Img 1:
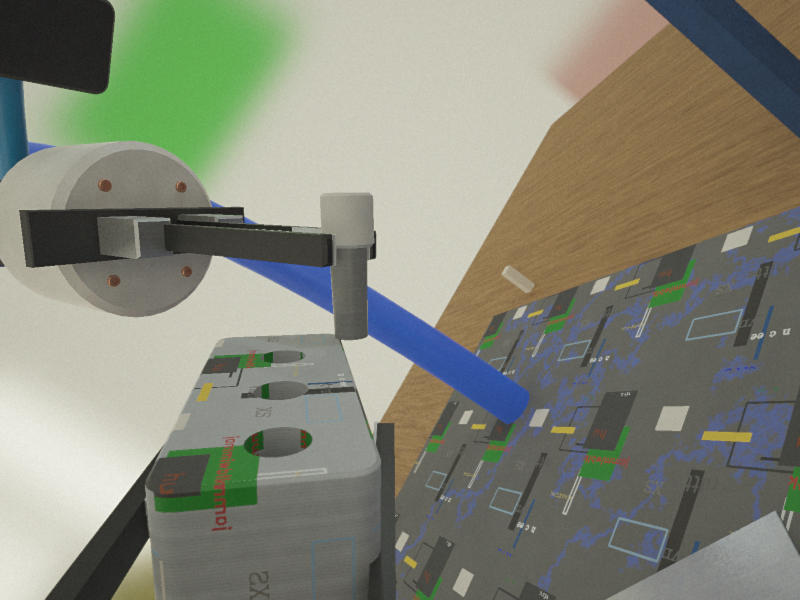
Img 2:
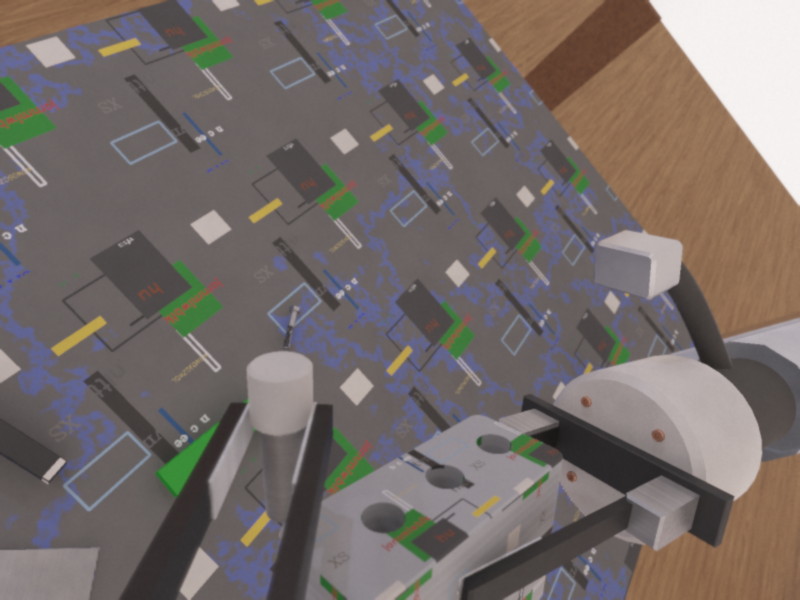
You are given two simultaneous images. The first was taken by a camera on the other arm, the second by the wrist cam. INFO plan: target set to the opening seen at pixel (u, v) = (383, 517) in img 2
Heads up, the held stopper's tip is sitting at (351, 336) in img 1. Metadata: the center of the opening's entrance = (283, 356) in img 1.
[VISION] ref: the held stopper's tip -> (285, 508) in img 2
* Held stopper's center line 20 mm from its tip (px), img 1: (349, 275)
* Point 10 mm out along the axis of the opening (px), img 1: (282, 322)
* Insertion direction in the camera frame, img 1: [-0.01, 0.98, 0.19]
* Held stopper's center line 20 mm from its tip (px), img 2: (283, 449)
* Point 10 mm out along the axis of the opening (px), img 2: (384, 487)
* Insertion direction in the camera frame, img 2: [-0.04, 0.95, 0.30]
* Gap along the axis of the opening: 0.3 mm
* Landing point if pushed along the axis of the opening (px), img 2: (285, 509)
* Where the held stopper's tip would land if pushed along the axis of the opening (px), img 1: (351, 337)

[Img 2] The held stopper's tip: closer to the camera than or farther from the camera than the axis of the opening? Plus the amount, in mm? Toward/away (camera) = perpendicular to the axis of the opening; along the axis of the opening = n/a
5.2 mm farther

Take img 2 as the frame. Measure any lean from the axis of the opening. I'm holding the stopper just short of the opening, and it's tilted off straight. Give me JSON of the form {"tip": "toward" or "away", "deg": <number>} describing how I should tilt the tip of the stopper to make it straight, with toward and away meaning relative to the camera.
{"tip": "toward", "deg": 2}

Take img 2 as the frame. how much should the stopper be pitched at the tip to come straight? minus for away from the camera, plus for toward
+2°

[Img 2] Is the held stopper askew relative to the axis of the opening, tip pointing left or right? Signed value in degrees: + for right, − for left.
0

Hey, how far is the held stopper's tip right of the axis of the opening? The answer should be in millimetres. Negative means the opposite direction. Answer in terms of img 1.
20.8

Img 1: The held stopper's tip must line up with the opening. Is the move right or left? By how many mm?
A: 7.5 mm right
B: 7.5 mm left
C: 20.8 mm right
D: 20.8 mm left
D

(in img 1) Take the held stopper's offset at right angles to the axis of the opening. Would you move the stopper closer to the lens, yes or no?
Yes

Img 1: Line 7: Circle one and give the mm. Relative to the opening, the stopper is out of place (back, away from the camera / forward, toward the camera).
Back, away from the camera, 19.2 mm
